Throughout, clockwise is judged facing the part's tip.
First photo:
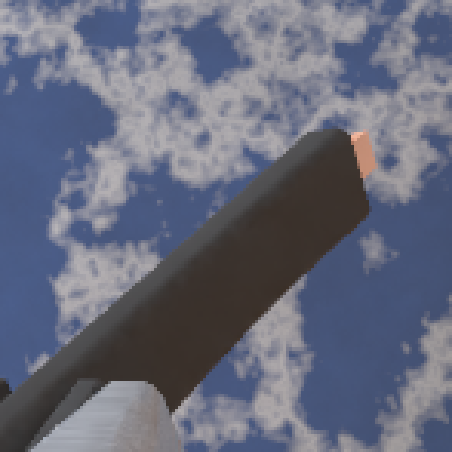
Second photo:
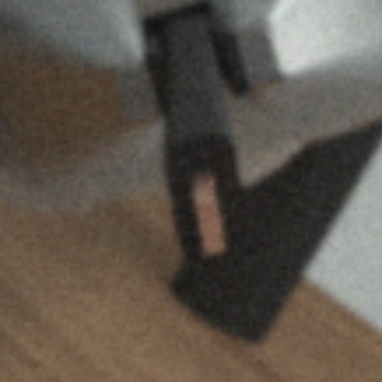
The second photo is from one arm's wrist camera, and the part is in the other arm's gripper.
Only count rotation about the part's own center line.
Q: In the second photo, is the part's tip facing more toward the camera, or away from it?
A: Toward
